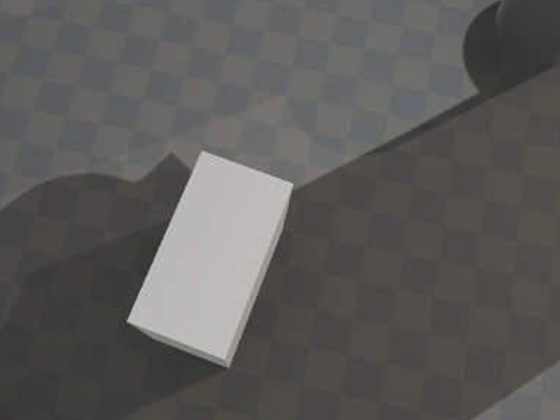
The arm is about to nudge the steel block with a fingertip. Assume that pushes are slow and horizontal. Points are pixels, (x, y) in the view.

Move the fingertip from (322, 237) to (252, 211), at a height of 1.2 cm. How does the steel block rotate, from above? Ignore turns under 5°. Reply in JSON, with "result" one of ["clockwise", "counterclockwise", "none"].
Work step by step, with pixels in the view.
In the view, it goes mostly left.
The center of mass is at (216, 268). Projected to the push's height, it's at (218, 277).
The push's line passes above the center of mass.
Pushing left, above the center of mass, turns it counterclockwise.
Answer: {"result": "counterclockwise"}
